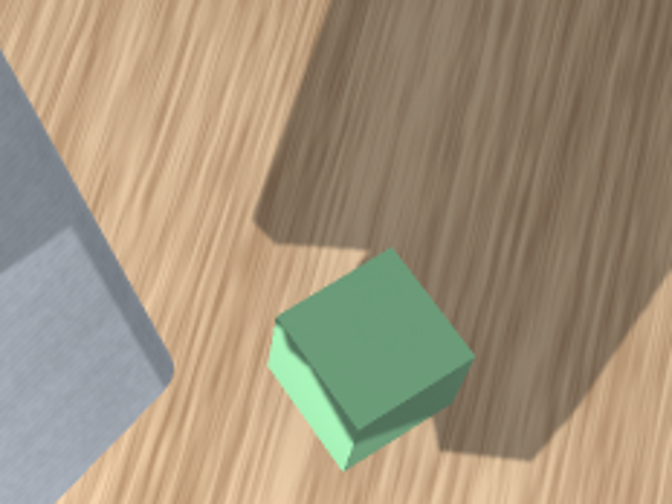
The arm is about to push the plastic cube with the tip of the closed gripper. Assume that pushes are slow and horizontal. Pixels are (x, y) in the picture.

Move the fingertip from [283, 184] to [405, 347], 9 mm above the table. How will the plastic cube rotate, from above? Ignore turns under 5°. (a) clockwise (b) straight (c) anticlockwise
a
